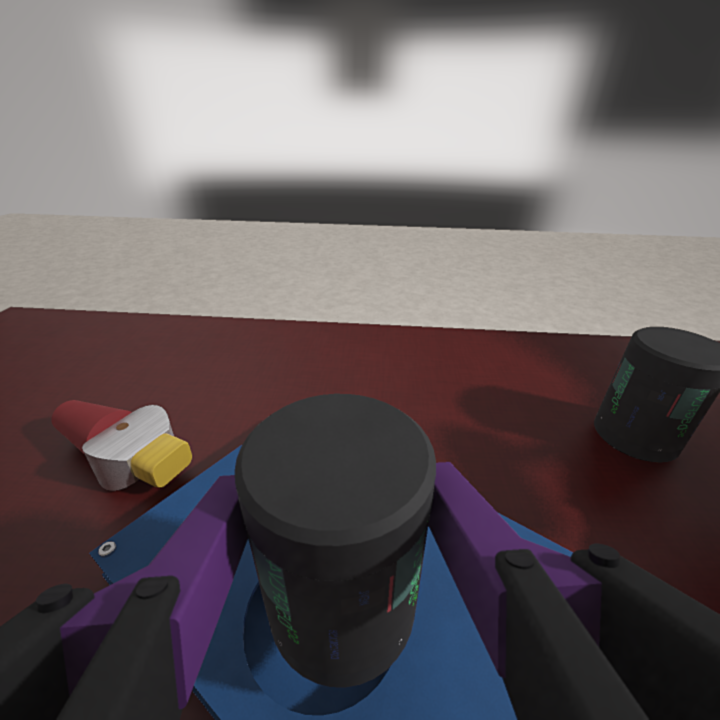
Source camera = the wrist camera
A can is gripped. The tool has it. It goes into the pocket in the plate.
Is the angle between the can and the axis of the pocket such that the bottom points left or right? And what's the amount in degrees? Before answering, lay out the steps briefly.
Bottom at [342, 600]
50 mm back along its center line: [338, 508]
If it were straight, that would be at [342, 509]
The difference has a component of 3.7 px left
At about 3.49 px/mm, that's 3.7 / 3.49 = 1.1 mm
Its top leans asin(1.1 / 50) = 1° that way, so its bottom points right
Answer: 1° right
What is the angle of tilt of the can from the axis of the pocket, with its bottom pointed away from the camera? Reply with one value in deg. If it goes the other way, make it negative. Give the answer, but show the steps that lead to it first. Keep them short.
Bottom at [342, 600]
50 mm back along its center line: [338, 508]
If it were straight, that would be at [342, 509]
The difference has a component of 1.1 px away from the camera
At about 2.98 px/mm, that's 1.1 / 2.98 = 0.4 mm
Its top leans asin(0.4 / 50) = 0° that way
Answer: 0
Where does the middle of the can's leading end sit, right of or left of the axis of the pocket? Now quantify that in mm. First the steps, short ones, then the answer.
Bottom at [342, 600], pocket at [322, 613]
Gap along the axis ≈ 17.8 mm
Pushed straight in, it lands at [342, 624]
Its miss has a component of 19.3 px right
Scale that way ≈ 2.62 px/mm
Offset = 19.3 / 2.62 = 7.4 mm
Answer: 7.4 mm right
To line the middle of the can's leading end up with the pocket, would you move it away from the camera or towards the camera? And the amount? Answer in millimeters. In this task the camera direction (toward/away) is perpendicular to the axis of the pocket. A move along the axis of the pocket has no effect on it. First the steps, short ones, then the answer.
Bottom at [342, 600], pocket at [322, 613]
Gap along the axis ≈ 17.8 mm
Pushed straight in, it lands at [342, 624]
Its miss has a component of 13.0 px towards the camera
Scale that way ≈ 2.86 px/mm
Offset = 13.0 / 2.86 = 4.5 mm
Answer: 4.5 mm away
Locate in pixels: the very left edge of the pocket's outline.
[243, 619]
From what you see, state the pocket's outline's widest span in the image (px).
176
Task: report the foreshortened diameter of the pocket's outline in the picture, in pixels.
155
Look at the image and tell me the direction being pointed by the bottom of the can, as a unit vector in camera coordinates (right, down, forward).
[0.00, 0.86, 0.52]
